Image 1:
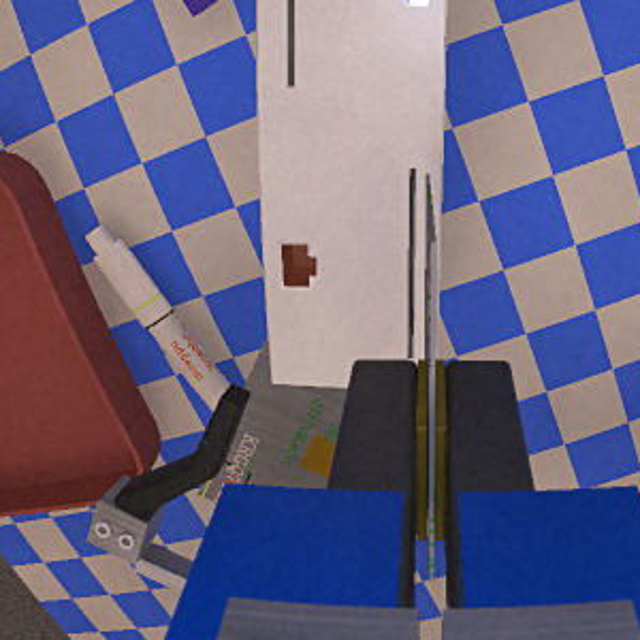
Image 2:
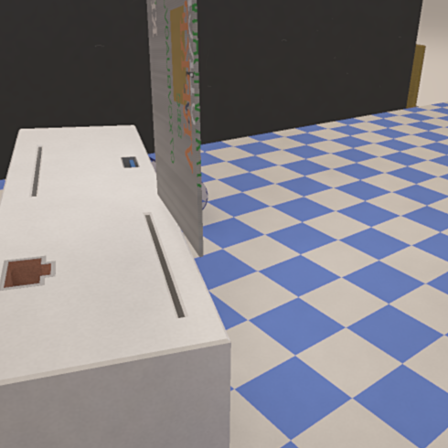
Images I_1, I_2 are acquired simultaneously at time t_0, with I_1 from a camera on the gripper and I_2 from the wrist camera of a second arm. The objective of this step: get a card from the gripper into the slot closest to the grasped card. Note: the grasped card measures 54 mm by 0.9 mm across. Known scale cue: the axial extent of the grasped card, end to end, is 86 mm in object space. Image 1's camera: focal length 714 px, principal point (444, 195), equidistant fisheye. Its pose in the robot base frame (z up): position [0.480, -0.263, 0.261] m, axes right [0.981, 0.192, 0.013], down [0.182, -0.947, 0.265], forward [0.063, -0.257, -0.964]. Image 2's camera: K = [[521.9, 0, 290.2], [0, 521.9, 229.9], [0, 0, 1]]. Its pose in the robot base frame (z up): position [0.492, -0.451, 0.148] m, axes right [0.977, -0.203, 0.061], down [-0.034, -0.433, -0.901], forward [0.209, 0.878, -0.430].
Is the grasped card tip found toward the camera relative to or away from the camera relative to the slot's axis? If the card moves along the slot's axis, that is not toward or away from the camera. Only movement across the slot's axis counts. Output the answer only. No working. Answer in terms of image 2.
Away
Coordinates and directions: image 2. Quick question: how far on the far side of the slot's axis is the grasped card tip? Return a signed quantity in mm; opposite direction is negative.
1.4
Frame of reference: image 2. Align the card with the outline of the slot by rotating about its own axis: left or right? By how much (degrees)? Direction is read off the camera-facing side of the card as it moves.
0.8° left
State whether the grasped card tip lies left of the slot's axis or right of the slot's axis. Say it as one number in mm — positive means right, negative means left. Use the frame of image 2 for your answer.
4.0
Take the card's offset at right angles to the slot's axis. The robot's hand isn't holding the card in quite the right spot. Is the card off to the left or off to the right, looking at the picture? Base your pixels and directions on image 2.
It's off to the right.
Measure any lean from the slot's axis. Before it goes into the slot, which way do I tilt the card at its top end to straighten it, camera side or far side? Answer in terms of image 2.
Camera side
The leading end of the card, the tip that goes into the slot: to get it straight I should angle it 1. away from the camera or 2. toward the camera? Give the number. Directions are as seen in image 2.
1
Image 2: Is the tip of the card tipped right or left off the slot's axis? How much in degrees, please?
0.2° right
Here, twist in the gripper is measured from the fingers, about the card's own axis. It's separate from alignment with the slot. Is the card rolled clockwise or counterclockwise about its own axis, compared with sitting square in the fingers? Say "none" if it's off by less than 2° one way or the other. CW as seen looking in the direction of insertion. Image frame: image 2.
none
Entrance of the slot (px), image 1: (411, 269)
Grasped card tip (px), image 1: (426, 279)
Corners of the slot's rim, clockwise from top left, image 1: (410, 172), (415, 172), (413, 356), (407, 356)
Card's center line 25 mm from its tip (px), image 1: (427, 307)
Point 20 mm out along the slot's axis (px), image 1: (408, 299)
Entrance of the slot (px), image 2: (161, 255)
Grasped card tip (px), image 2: (176, 220)
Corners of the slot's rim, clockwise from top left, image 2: (144, 214), (150, 214), (184, 313), (177, 314)
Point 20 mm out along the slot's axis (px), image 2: (157, 181)
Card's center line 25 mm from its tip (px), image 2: (171, 118)
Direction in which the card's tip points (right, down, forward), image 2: [-0.03, 0.95, 0.31]
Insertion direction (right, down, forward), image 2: [-0.06, 0.90, 0.43]
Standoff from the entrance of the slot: 9.0 mm
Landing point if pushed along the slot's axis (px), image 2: (177, 252)
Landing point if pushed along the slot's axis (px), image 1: (427, 266)
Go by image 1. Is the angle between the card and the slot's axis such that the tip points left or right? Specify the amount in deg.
0.6° left
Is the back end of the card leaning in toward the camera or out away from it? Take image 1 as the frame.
toward
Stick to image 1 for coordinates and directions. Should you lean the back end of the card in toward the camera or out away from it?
away
